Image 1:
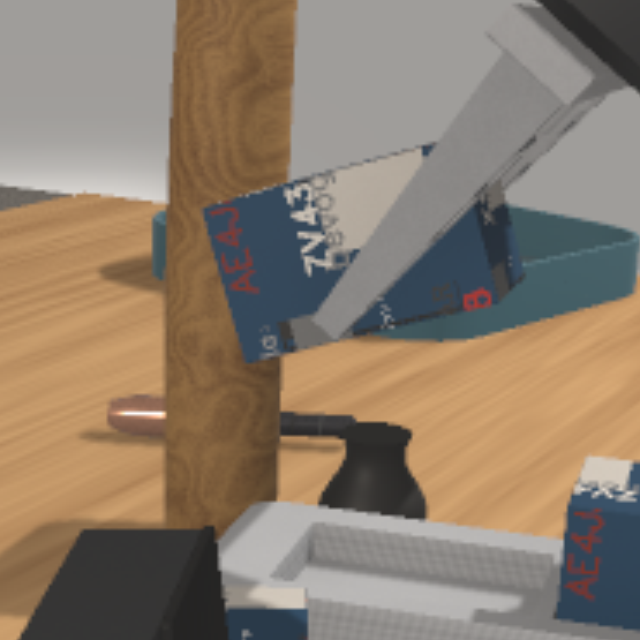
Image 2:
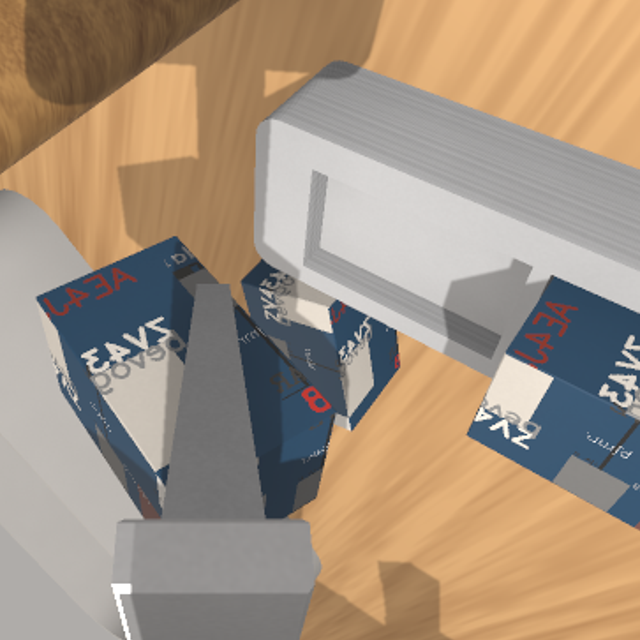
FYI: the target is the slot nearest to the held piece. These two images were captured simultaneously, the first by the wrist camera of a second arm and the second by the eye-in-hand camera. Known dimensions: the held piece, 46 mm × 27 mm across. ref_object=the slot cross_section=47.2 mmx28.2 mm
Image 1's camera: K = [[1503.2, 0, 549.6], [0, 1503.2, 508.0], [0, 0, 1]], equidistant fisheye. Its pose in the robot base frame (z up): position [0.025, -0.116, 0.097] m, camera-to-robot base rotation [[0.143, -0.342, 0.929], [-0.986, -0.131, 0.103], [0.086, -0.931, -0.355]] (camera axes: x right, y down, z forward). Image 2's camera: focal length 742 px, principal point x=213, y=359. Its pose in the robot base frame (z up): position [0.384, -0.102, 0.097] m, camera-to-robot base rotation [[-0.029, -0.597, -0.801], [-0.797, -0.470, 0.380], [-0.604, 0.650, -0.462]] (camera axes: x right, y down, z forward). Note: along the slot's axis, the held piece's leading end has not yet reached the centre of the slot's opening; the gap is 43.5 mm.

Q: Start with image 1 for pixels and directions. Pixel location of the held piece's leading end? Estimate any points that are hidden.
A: x=388, y=319
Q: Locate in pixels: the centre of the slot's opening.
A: x=416, y=566
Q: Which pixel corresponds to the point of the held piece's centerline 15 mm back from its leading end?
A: x=366, y=237
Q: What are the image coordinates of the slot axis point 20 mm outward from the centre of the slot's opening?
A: x=422, y=462
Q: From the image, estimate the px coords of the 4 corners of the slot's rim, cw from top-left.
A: x=313, y=521, x=555, y=554, x=532, y=616, x=268, y=577
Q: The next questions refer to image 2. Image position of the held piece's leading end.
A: x=246, y=364
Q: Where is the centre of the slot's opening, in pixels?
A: x=402, y=266
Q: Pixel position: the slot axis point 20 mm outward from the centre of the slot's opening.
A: x=353, y=326
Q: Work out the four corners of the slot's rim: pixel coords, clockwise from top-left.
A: x=312, y=169, x=533, y=266, x=491, y=359, x=302, y=265
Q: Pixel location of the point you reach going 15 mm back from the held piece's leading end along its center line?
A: x=174, y=402
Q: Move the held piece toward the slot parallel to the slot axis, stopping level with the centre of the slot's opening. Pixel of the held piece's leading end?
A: x=369, y=227
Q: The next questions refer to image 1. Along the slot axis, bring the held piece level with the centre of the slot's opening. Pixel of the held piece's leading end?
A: x=377, y=547
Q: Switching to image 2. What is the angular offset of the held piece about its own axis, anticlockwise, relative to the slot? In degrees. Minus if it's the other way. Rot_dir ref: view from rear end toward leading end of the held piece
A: 0
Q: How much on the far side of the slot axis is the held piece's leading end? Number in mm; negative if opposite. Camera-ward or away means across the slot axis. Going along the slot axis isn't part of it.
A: -3
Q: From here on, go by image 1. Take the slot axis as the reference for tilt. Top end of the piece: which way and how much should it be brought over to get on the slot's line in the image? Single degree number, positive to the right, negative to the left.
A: 19°
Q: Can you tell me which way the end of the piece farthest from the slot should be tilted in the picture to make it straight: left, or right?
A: Right
